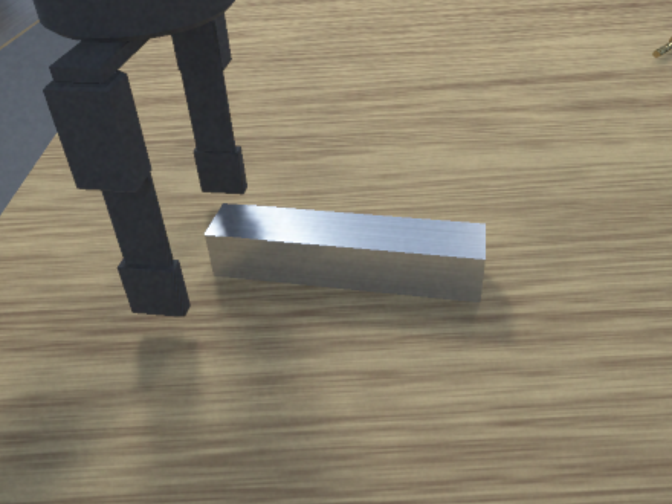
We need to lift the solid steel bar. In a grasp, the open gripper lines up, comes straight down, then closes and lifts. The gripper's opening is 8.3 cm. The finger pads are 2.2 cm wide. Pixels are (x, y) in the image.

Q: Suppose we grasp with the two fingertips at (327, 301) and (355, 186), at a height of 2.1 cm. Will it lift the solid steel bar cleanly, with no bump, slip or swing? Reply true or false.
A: true
